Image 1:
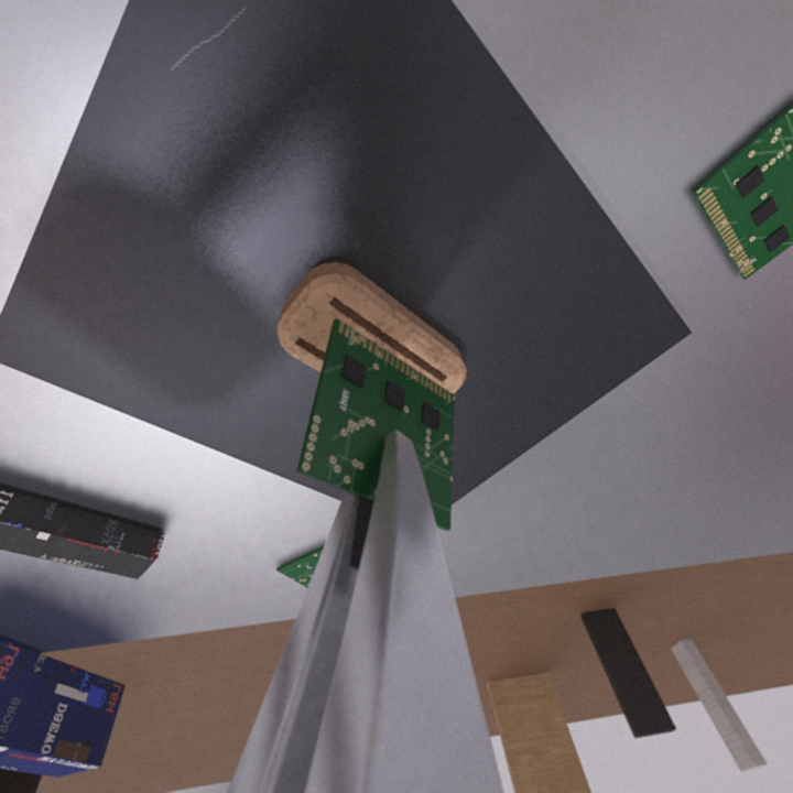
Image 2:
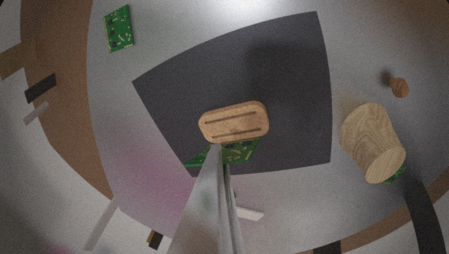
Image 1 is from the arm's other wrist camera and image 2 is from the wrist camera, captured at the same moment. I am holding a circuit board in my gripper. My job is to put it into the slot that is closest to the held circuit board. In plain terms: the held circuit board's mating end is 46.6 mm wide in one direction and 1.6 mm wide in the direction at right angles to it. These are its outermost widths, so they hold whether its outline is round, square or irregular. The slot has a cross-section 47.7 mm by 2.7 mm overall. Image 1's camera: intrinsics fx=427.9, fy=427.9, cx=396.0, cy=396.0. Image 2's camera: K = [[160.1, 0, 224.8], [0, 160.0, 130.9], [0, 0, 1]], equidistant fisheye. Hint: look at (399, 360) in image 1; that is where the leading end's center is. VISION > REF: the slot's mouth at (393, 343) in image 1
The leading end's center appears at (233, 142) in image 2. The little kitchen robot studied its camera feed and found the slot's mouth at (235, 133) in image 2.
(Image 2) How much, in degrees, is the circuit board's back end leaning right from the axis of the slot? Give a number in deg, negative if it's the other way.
-12

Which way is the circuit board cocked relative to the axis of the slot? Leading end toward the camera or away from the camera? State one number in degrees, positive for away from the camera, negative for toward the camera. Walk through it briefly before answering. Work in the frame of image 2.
Leading end at (233, 142)
20 mm back along its center line: (225, 150)
If it were straight, that would be at (228, 158)
The difference has a component of 5.4 px toward the camera
At about 0.91 px/mm, that's 5.4 / 0.91 = 5.9 mm
Its back end leans asin(5.9 / 20) = 17° that way, so its leading end points away from the camera
Answer: 17

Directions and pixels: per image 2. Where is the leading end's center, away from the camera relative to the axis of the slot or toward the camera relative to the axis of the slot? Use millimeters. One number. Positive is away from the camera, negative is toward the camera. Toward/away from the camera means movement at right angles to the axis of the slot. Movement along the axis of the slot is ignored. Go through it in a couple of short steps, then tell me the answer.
Image 2: leading end at (233, 142), slot at (235, 133)
Image 1: leading end at (399, 360), slot at (393, 343)
Let g be the gap along the axis, d the offset away from image 2's camera, and s the offset to the right in image 2
s ≈ 0.9 mm
In image 2 it looks 7.2 mm out along the axis: 0.62 g + 0.79 d = 7.2
In image 1 it looks 0.7 mm across the axis (right is positive): 1.0 d - 0.09 s = 0.7
Solving: g = 10.6 mm, d = 0.8 mm
Answer: 0.8

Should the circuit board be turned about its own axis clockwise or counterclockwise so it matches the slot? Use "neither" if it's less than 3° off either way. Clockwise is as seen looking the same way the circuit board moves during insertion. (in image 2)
neither
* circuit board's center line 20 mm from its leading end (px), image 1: (392, 420)
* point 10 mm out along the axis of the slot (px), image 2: (233, 140)
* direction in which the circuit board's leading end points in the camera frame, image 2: [0.36, -0.26, 0.90]
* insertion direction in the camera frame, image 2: [0.22, -0.58, 0.78]
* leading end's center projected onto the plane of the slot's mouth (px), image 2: (235, 134)
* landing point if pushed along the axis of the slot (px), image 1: (394, 340)

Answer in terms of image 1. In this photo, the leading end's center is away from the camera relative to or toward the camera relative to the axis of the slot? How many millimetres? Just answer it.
toward, 1.0 mm
